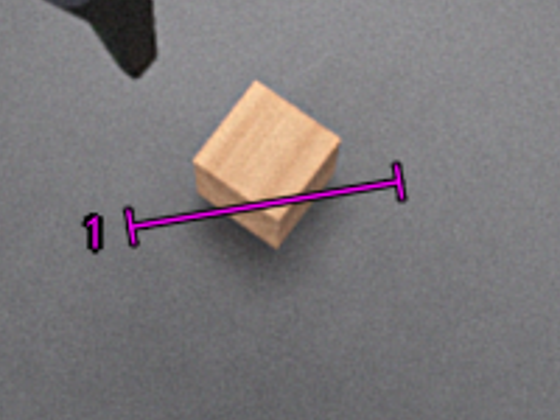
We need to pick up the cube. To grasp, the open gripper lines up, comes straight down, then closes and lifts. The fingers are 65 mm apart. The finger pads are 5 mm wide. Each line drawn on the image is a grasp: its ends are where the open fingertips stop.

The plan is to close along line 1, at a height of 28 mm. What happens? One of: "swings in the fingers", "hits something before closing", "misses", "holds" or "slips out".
misses
